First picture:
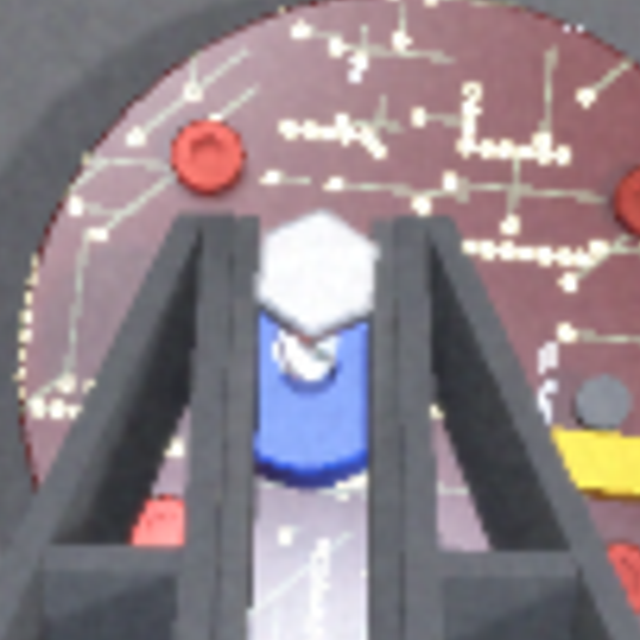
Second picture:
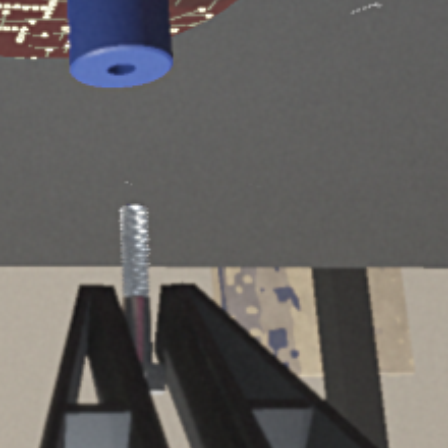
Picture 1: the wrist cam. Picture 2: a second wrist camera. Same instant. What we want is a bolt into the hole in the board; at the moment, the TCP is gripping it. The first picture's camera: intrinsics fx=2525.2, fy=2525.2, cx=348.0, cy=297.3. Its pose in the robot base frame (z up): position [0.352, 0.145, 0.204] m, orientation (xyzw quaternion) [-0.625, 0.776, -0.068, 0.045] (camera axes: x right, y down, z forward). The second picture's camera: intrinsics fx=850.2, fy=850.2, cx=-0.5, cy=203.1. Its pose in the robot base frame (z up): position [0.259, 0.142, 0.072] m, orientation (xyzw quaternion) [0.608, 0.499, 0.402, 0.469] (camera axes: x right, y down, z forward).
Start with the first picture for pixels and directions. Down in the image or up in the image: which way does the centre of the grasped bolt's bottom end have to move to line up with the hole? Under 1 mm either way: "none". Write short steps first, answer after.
Tip at [304, 348], hole at [308, 367]
Gap along the axis ≈ 21.1 mm
Pushed straight in, it lands at [305, 390]
Its miss has a component of 23.0 px down in the image
Scale that way ≈ 13.77 px/mm
Offset = 23.0 / 13.77 = 1.7 mm
Answer: Up

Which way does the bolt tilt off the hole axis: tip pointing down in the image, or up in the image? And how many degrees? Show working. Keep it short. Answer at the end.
Tip at [304, 348]
20 mm back along its center line: [313, 288]
If it were straight, that would be at [304, 298]
The difference has a component of 9.2 px up in the image
At about 17.63 px/mm, that's 9.2 / 17.63 = 0.5 mm
Its rear end leans asin(0.5 / 20) = 1° that way, so its tip points down in the image
Answer: Down, 1°
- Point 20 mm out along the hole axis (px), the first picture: [308, 325]
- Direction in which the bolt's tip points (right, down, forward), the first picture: [-0.04, 0.19, 0.98]
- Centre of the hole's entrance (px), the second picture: [121, 69]
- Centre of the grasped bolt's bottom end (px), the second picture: [133, 207]
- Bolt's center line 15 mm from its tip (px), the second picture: [136, 316]
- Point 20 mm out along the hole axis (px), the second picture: [129, 202]
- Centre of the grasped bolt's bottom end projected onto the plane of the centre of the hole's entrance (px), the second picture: [125, 65]
